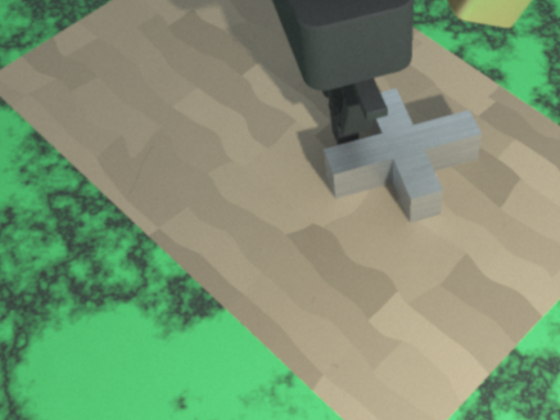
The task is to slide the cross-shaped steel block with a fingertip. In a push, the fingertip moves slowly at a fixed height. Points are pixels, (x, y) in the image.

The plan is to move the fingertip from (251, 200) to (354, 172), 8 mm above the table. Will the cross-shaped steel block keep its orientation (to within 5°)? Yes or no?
Yes
